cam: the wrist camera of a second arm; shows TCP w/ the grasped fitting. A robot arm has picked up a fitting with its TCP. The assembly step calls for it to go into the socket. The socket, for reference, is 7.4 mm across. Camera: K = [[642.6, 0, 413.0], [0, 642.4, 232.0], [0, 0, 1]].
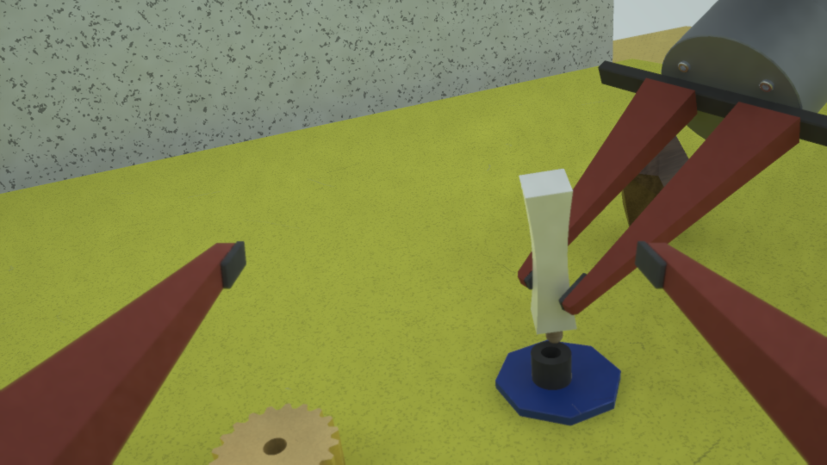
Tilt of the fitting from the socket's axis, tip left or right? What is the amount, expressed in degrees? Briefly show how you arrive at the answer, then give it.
Tip at (554, 338)
50 mm back along its center line: (548, 237)
If it were straight, that would be at (551, 221)
The difference has a component of 3.9 px left
At about 2.94 px/mm, that's 3.9 / 2.94 = 1.3 mm
Its back end leans asin(1.3 / 50) = 1° that way, so its tip points right
=> 1° right

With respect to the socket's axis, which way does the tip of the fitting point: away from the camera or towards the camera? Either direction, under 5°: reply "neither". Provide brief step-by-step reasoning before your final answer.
If it were straight, the fitting would be seen about 55° from end-on
It's seen about 43° from end-on
Its back end leans 55 - 43 = 12° towards the camera, so its tip points away from the camera
=> away

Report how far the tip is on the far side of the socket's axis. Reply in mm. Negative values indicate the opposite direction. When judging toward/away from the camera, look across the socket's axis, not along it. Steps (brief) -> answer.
Tip at (554, 338), socket at (551, 352)
Gap along the axis ≈ 0.7 mm
Pushed straight in, it lands at (554, 339)
Its miss has a component of 12.6 px away from the camera
Scale that way ≈ 1.54 px/mm
Offset = 12.6 / 1.54 = 8.2 mm
=> 8.2
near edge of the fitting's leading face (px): (554, 343)
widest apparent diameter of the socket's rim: 20 px
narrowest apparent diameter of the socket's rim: 12 px
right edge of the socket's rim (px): (561, 352)
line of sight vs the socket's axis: 54°
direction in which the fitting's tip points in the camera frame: [0.17, 0.79, 0.59]
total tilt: 12°
